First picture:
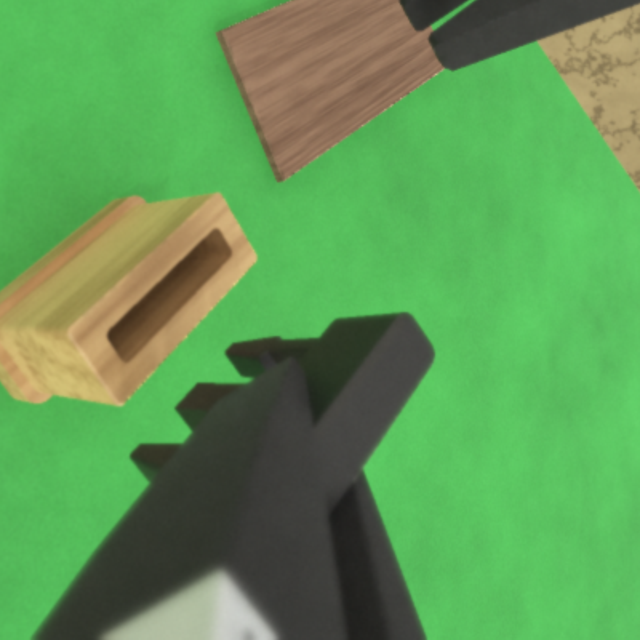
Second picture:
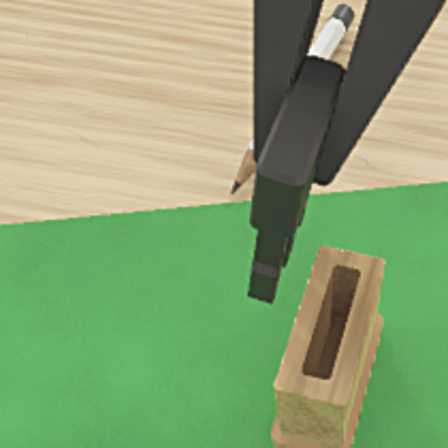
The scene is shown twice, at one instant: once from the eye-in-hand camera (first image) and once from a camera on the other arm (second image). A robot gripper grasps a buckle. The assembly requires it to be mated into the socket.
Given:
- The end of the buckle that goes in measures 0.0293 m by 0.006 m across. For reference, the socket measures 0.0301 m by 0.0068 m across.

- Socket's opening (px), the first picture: [174, 290]
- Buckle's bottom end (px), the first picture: [194, 408]
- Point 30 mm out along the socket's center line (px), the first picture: [297, 288]
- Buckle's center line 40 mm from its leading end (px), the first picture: [351, 419]
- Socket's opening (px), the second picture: [332, 320]
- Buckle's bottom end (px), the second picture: [276, 255]
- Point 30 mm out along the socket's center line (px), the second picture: [336, 238]
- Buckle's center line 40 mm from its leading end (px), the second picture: [302, 123]
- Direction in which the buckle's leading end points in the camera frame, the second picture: [-0.17, 0.47, 0.86]
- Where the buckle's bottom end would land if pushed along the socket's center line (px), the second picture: [277, 265]
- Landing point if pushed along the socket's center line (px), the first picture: [180, 406]
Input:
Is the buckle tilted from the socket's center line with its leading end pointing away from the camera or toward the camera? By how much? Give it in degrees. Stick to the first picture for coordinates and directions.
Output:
Away, 8.9 degrees
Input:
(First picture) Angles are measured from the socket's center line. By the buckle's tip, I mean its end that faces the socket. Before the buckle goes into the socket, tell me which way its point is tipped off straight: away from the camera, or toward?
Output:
Away
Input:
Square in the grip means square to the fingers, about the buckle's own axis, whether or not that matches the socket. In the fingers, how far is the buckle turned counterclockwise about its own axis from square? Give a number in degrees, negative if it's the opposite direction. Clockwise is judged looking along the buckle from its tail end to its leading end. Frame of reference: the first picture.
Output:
0.0
